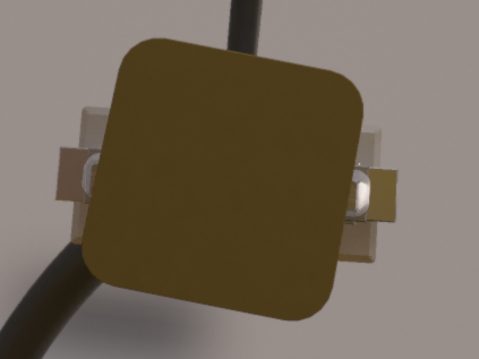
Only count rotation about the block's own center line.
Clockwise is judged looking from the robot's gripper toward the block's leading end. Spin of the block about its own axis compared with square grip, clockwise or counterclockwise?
Counterclockwise
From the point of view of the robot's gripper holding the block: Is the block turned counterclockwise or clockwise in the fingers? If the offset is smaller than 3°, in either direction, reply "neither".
Counterclockwise
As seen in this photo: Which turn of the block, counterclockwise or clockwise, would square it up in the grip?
Counterclockwise
